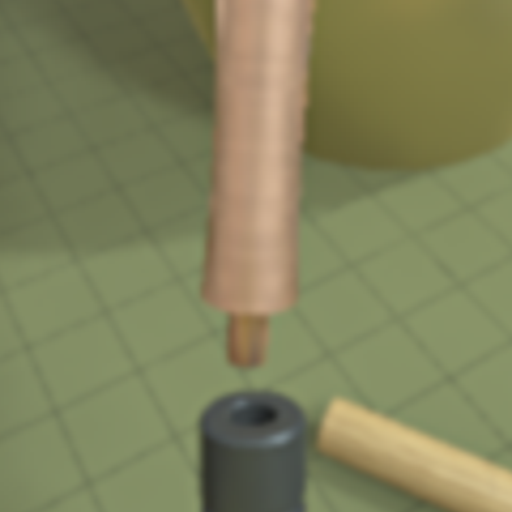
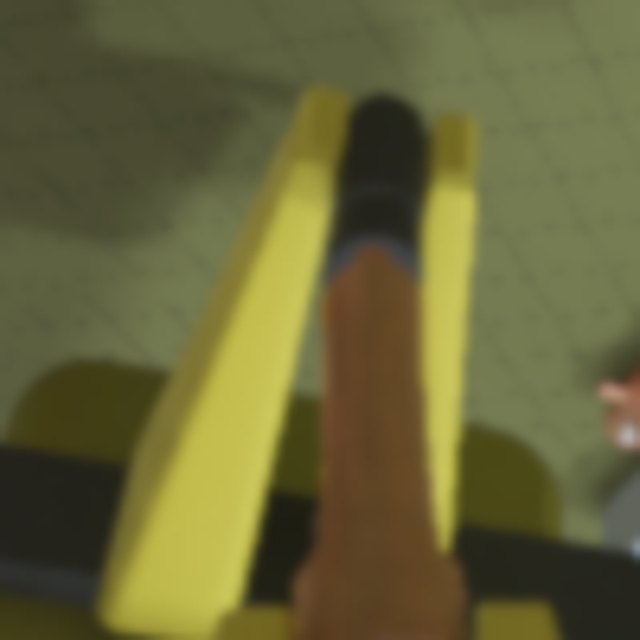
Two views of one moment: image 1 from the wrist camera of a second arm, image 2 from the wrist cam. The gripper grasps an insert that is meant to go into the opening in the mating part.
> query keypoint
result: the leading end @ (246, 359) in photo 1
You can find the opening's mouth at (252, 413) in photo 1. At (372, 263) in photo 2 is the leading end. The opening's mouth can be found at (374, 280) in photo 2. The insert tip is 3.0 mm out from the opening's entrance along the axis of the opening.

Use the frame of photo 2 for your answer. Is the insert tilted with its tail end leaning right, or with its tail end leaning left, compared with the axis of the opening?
Right
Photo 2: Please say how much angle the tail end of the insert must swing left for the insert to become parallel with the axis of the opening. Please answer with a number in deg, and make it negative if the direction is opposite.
+3
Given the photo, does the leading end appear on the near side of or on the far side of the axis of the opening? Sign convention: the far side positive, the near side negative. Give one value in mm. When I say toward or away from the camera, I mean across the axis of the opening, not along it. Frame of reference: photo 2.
-3.9
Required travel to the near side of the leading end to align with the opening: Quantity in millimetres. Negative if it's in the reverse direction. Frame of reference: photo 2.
-3.9
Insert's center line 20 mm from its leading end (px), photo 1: (257, 144)
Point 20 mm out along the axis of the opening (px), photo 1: (252, 189)
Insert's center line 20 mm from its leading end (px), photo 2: (376, 423)
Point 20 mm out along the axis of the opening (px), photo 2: (363, 438)
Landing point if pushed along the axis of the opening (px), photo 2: (374, 243)
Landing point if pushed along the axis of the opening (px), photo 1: (246, 392)
